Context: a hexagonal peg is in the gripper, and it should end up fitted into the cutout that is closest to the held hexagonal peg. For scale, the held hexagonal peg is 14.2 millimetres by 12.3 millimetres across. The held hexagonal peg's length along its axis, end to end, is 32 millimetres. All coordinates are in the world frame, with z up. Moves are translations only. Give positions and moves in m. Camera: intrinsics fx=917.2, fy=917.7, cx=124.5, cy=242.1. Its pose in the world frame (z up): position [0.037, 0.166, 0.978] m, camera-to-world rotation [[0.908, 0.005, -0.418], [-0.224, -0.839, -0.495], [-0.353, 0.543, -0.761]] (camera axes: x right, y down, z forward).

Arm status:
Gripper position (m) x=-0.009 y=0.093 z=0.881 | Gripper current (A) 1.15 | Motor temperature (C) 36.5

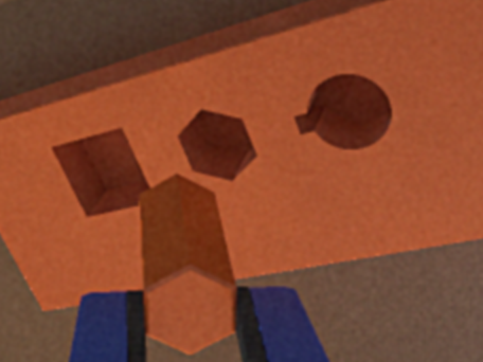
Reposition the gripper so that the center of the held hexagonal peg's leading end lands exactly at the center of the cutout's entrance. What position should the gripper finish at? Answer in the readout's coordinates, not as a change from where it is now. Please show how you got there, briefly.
Now at x=-0.009 y=0.093 z=0.881
Move by x=0.000 y=0.000 z=-0.023
x: -0.009 + 0.000 = -0.009
y: 0.093 + 0.000 = 0.093
z: 0.881 - 0.023 = 0.858
So: x=-0.009 y=0.093 z=0.858
